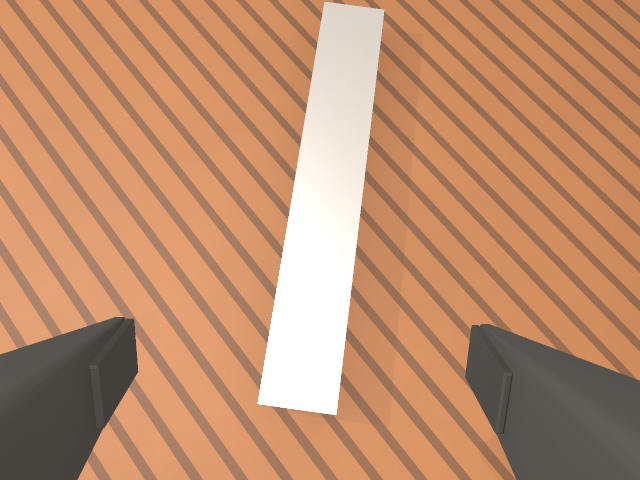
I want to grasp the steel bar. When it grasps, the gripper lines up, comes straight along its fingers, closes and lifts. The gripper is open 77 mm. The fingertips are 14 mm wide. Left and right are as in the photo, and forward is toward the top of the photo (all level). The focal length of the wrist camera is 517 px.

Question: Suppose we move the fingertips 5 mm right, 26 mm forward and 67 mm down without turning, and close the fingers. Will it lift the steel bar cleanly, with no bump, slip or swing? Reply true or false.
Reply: false
